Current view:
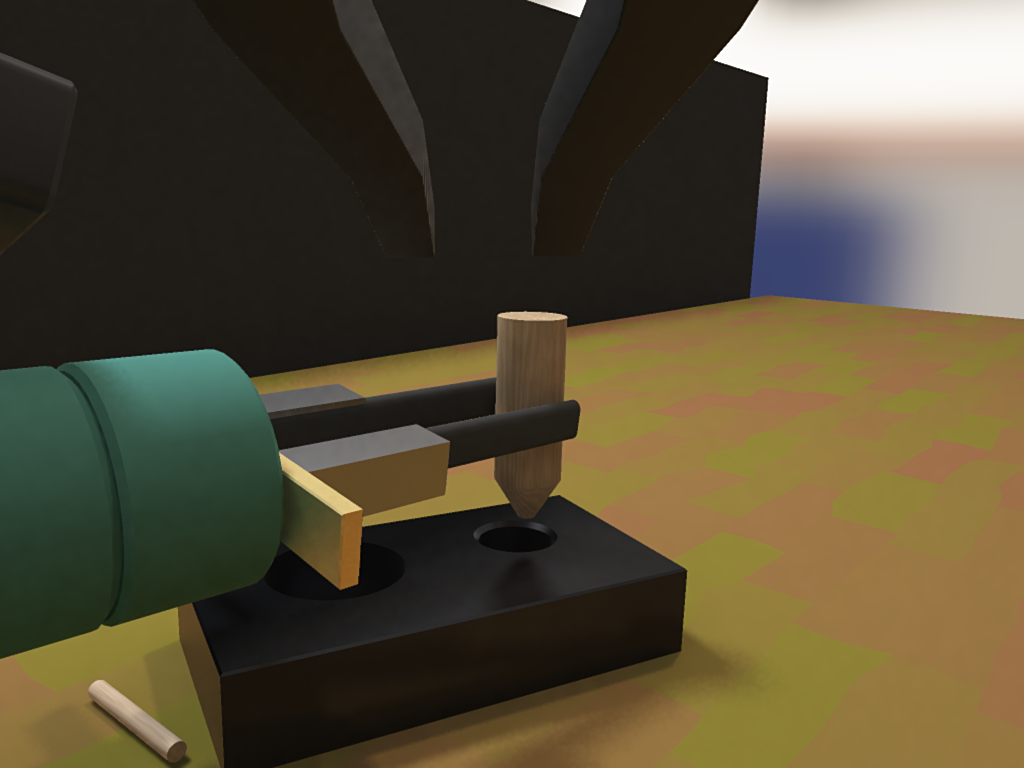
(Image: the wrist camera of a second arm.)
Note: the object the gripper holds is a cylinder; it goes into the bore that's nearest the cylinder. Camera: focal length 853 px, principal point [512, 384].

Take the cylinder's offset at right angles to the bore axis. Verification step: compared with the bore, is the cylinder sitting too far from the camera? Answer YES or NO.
NO
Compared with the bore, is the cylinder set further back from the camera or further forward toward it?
Further forward
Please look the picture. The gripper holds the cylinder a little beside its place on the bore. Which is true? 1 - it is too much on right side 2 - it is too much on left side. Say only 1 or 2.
1
